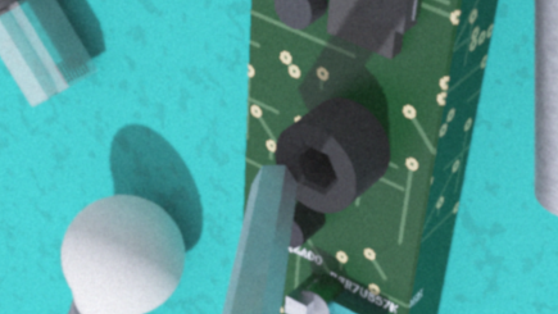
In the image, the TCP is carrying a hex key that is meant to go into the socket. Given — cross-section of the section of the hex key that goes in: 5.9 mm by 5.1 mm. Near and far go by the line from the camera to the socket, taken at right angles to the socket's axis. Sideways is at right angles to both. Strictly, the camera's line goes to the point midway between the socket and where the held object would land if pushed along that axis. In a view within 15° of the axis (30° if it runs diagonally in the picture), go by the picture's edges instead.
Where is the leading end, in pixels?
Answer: (275, 183)

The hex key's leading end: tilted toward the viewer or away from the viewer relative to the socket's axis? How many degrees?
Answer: 33° away

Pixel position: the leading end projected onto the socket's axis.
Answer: (307, 175)

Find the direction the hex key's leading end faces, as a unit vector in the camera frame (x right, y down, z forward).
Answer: [0.00, -0.44, 0.90]

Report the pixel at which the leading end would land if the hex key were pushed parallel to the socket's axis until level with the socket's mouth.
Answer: (282, 177)

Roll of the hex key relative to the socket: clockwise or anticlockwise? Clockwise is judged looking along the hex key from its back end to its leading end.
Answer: anticlockwise

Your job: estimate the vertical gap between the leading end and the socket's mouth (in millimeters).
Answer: 1.5

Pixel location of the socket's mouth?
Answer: (314, 169)

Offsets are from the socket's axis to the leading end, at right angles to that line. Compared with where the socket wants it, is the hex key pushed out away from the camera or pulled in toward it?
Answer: Pushed out

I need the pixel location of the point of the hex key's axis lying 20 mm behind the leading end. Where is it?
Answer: (263, 245)

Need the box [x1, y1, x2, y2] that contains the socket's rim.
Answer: [296, 148, 333, 189]
